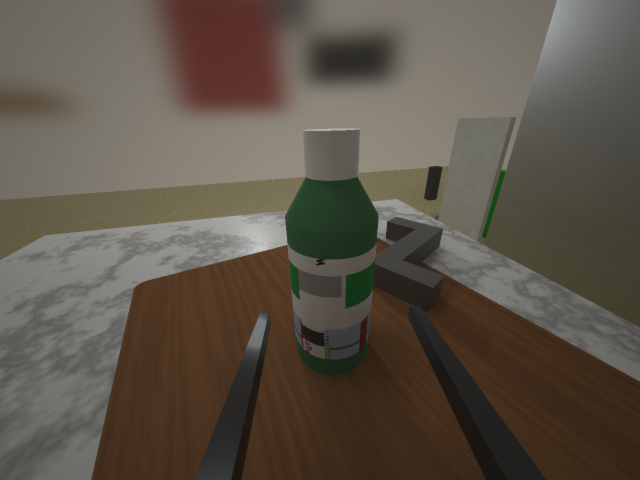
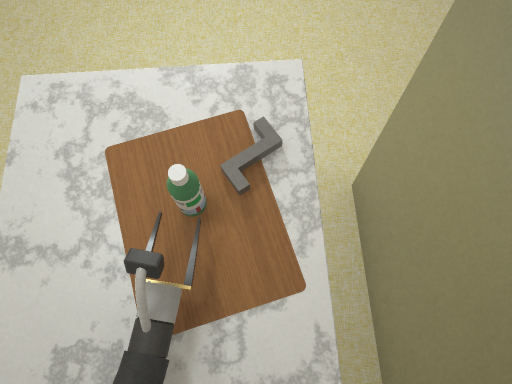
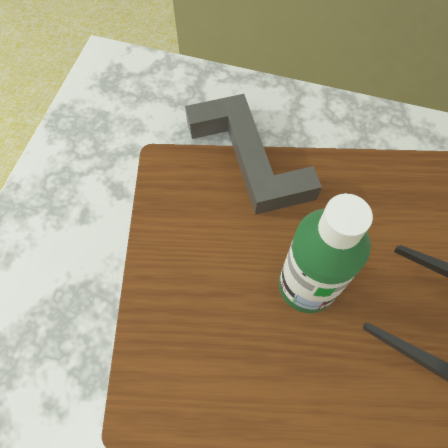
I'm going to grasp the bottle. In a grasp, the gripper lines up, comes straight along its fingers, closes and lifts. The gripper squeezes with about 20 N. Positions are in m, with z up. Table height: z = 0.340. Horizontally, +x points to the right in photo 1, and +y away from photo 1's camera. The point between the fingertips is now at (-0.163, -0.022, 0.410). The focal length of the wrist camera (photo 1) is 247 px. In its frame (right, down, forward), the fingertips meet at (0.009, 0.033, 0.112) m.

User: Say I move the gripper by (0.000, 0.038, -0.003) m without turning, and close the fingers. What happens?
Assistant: It's held firmly, and lifts cleanly.

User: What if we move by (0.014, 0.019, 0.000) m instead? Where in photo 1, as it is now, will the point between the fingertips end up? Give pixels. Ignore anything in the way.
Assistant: (364, 287)

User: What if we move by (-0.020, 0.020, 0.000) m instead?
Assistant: (299, 288)
